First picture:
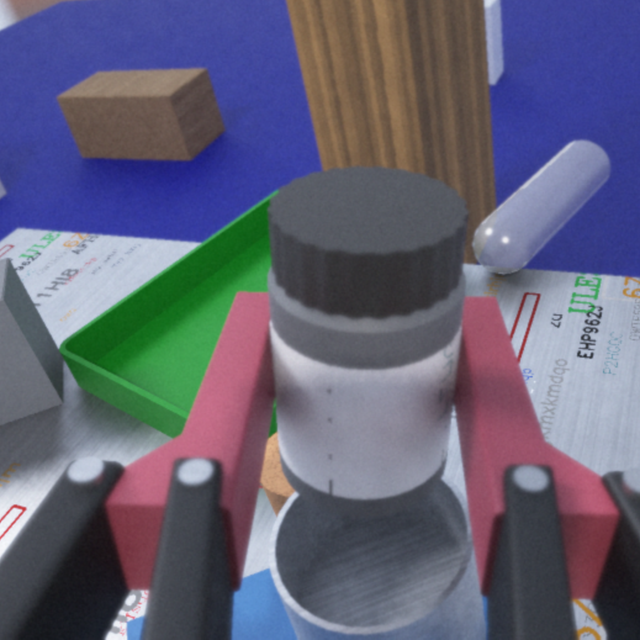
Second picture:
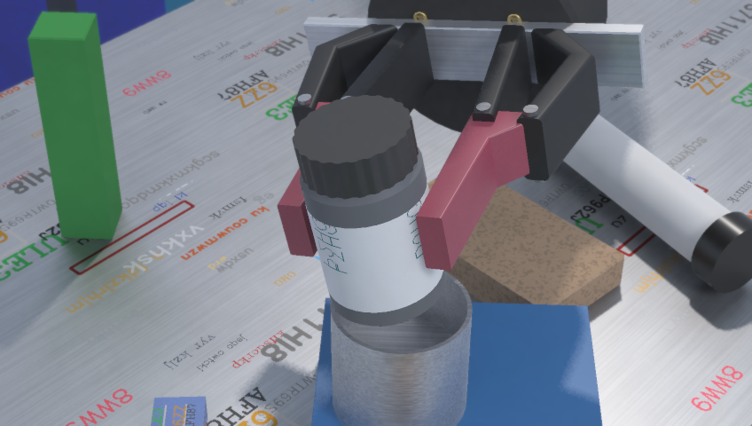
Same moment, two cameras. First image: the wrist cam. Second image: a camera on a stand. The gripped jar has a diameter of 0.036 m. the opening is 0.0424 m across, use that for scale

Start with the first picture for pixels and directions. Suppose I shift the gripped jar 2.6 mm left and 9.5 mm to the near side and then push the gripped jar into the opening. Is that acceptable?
Not yet. Tilt the gripped jar's top 11° left, pivoting on its lower end. Then make that move, and guide it straight in.
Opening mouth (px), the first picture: [369, 534]
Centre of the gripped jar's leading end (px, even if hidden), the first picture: [363, 457]
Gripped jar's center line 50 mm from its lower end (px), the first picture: [367, 258]
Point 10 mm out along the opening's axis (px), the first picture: [362, 505]
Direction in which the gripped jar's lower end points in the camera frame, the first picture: [-0.02, 0.83, 0.55]
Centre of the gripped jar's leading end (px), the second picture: [389, 291]
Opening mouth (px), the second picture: [401, 305]
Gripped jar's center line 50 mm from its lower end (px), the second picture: [358, 158]
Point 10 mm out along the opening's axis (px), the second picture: [401, 281]
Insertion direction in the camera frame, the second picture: [-0.01, 0.80, 0.60]
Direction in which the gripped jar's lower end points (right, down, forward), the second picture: [0.18, 0.79, 0.58]
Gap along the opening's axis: 13.6 mm
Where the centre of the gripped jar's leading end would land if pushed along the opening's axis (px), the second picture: [388, 324]
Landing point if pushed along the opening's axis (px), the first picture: [372, 497]
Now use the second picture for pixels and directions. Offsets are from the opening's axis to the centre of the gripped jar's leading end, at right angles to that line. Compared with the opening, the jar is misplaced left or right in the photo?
Left
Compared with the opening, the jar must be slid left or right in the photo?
Right
